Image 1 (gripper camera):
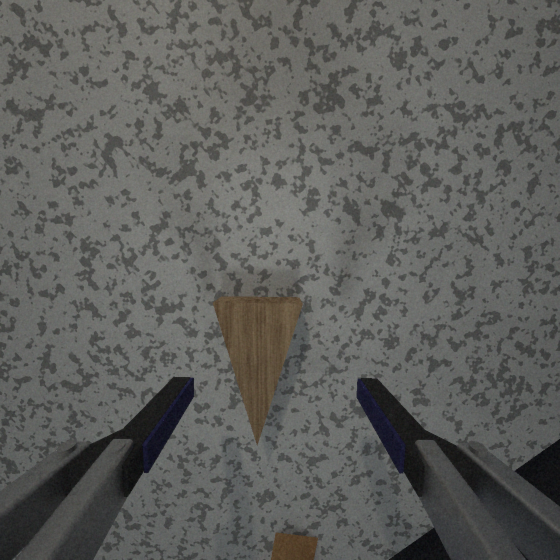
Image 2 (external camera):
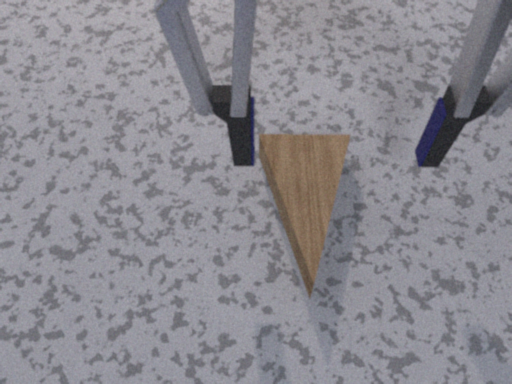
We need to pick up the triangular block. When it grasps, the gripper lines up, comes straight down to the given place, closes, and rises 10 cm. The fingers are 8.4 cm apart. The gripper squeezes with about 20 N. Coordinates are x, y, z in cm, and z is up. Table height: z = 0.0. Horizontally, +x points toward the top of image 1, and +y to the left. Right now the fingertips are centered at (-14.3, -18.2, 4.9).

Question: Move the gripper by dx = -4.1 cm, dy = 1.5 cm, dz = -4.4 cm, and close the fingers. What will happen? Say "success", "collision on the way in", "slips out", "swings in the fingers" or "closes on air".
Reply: success
